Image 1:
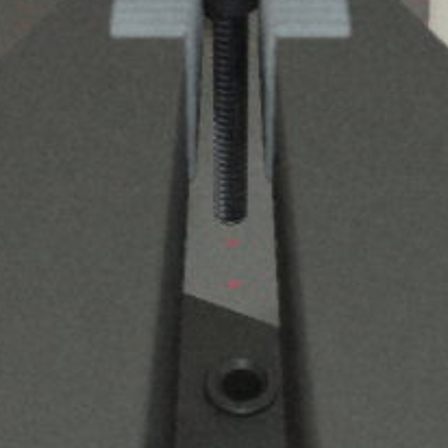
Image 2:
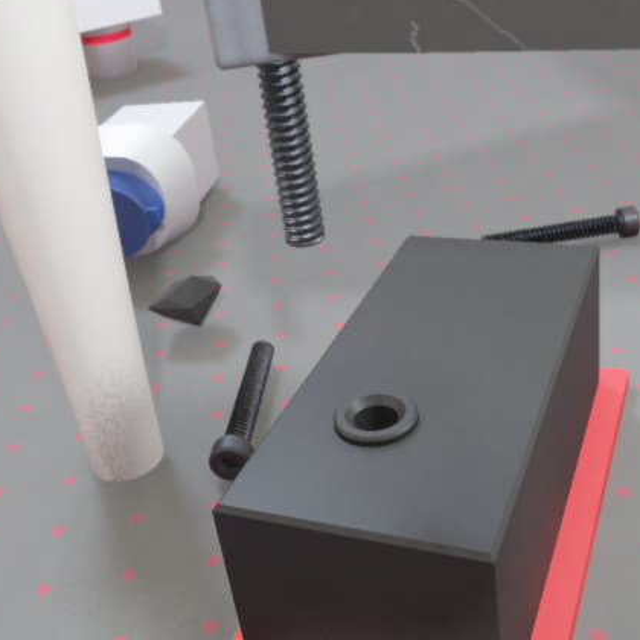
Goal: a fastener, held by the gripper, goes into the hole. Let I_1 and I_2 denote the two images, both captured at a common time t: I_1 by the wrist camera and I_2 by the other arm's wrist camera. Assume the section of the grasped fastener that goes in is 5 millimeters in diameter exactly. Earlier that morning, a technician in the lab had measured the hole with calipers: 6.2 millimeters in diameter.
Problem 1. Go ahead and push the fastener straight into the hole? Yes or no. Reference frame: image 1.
No. Shift the fastener 2 mm to the right and 6 mm toward the viewer. Then push it straight in.
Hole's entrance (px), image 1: (241, 379)
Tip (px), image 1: (230, 214)
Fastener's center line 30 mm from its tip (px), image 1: (230, 34)
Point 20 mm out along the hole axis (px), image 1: (242, 281)
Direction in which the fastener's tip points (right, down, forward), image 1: [0.00, 0.89, 0.46]
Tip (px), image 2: (305, 239)
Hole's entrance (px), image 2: (375, 412)
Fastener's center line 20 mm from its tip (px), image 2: (279, 75)
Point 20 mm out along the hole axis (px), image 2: (357, 281)
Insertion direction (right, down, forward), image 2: [0.12, 0.88, 0.46]
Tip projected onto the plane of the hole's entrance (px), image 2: (334, 425)
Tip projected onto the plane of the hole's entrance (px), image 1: (230, 351)

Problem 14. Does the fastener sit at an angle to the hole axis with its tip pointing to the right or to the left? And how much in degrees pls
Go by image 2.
0°

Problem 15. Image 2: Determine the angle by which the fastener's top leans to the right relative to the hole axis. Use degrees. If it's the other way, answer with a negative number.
0
